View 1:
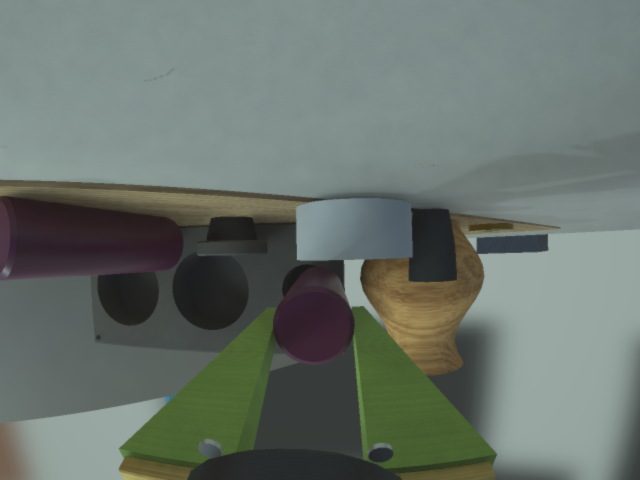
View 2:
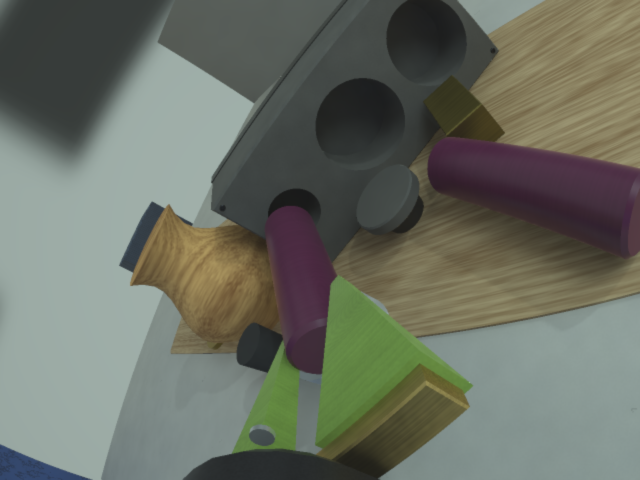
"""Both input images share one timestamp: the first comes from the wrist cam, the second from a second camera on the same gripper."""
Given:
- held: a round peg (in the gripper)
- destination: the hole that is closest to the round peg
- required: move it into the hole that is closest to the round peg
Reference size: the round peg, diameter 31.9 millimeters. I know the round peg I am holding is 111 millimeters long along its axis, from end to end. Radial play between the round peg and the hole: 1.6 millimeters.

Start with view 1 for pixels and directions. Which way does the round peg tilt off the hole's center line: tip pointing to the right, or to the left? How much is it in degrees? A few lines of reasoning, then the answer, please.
Tip at (318, 289)
50 mm back along its center line: (317, 301)
If it were straight, that would be at (315, 298)
The difference has a component of 1.9 px to the right
At about 1.83 px/mm, that's 1.9 / 1.83 = 1.0 mm
Its tail end leans asin(1.0 / 50) = 1° that way, so its tip points to the left
Answer: Left, 1 deg
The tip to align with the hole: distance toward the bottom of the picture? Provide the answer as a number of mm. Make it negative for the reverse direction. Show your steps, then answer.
Tip at (318, 289), hole at (307, 289)
Gap along the axis ≈ 5.4 mm
Pushed straight in, it lands at (319, 288)
Its miss has a component of 0.7 px toward the top of the picture
Scale that way ≈ 1.43 px/mm
Offset = 0.7 / 1.43 = 0.5 mm
Answer: 0.5
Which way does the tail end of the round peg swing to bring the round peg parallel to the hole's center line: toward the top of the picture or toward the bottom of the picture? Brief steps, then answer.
Tip at (318, 289)
50 mm back along its center line: (317, 301)
If it were straight, that would be at (315, 298)
The difference has a component of 2.9 px toward the bottom of the picture
At about 1.81 px/mm, that's 2.9 / 1.81 = 1.6 mm
Its tail end leans asin(1.6 / 50) = 2° that way, so its tip points toward the top of the picture
Answer: Up
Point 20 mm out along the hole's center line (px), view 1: (305, 292)
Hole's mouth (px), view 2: (294, 213)
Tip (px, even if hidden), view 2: (289, 227)
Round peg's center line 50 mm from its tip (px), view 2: (301, 269)
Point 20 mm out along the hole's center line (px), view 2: (300, 227)
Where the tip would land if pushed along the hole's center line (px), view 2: (287, 223)
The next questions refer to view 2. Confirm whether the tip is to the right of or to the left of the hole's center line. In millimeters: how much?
Left, 6.7 mm
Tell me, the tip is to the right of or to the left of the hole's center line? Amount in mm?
Left, 6.7 mm
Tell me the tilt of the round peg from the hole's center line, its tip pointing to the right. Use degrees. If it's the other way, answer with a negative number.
2
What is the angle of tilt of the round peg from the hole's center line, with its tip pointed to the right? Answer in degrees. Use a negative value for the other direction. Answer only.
2
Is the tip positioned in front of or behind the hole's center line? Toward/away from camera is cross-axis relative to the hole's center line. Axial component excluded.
Behind
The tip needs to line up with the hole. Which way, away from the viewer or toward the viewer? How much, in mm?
Toward, 4.9 mm
